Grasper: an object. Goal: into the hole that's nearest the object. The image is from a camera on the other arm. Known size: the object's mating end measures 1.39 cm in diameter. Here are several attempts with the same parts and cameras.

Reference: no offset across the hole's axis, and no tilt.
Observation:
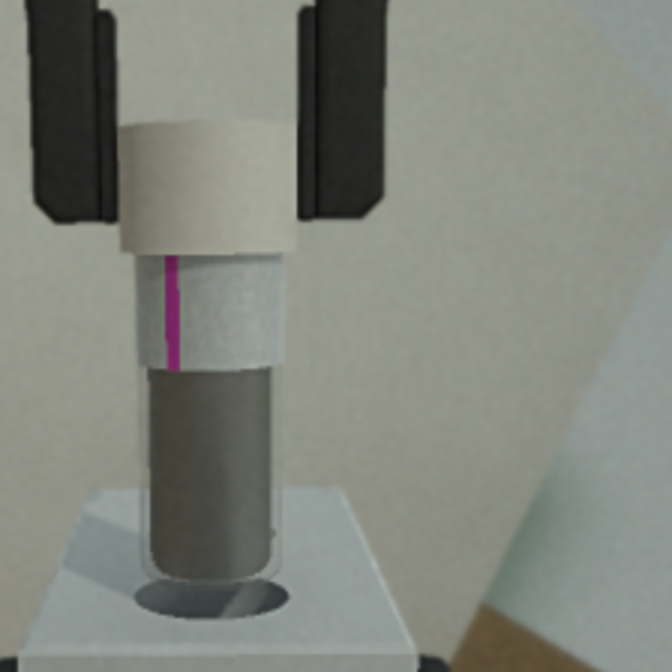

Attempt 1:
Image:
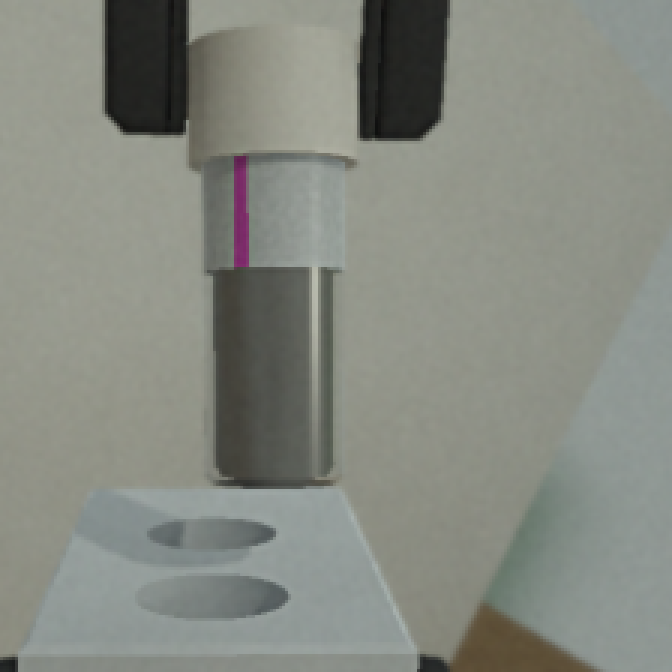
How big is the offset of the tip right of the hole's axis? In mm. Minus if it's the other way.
+6.2
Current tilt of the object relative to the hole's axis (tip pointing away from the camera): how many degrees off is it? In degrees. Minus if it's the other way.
-7

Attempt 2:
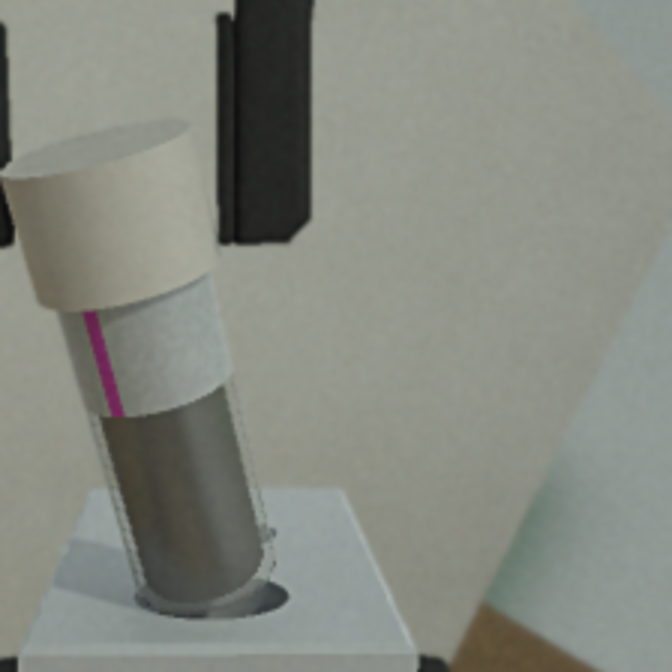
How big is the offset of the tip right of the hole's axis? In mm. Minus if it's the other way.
-0.3
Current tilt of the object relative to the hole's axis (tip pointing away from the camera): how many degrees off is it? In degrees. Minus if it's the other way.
+14

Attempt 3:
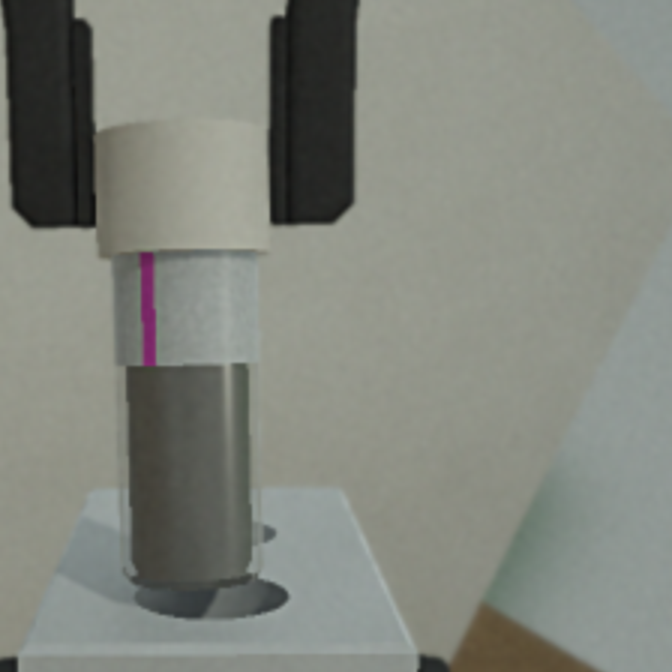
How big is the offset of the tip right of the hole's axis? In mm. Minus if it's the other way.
-1.9
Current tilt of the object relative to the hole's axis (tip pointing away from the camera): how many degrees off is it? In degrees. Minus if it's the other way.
-6

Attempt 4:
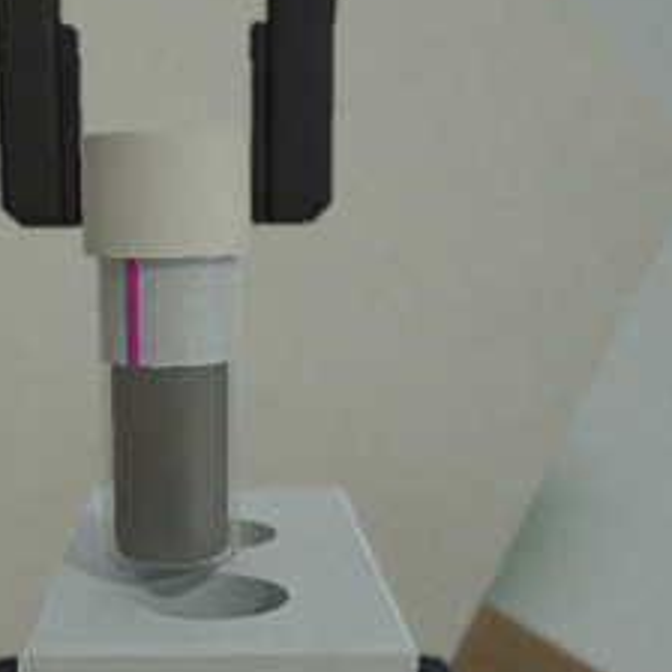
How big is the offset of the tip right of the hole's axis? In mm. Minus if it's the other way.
-3.9
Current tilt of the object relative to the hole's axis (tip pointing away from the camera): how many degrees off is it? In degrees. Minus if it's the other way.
+1

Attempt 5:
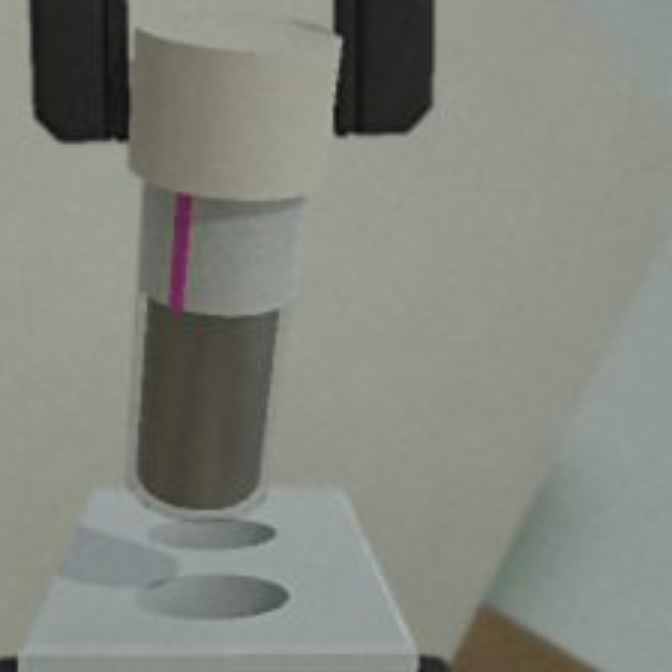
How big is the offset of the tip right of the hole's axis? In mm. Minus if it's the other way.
-1.4
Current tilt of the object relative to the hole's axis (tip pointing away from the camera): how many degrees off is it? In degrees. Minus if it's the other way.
+18

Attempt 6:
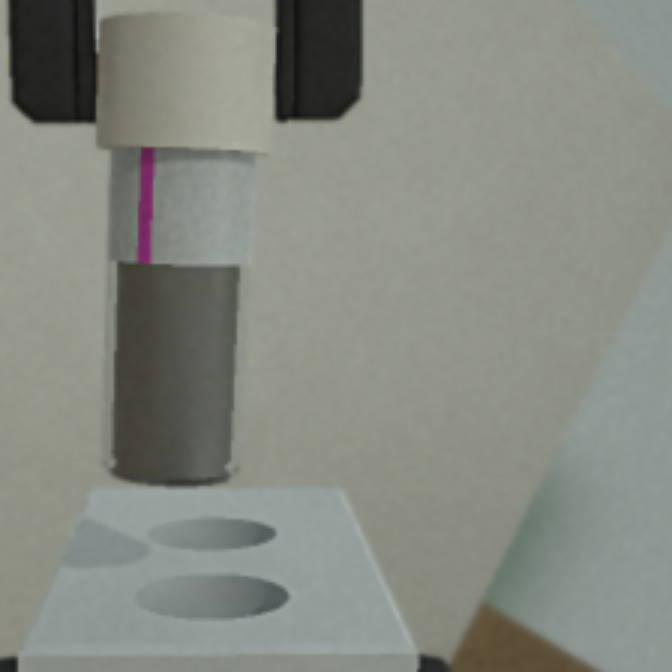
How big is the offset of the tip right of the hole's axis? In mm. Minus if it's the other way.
-3.9
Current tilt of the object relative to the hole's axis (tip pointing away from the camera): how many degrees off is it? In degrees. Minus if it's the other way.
0

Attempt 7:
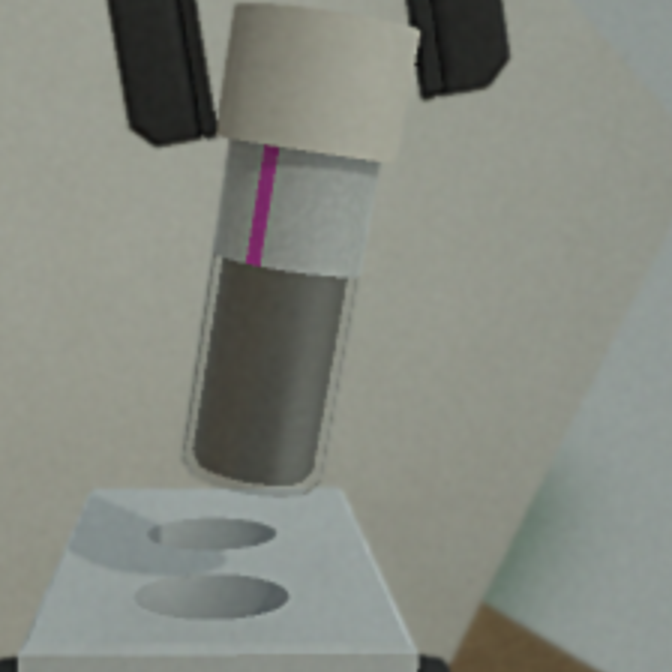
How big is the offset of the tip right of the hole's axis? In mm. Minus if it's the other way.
+3.8
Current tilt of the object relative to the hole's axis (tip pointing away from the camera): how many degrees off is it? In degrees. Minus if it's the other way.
+4
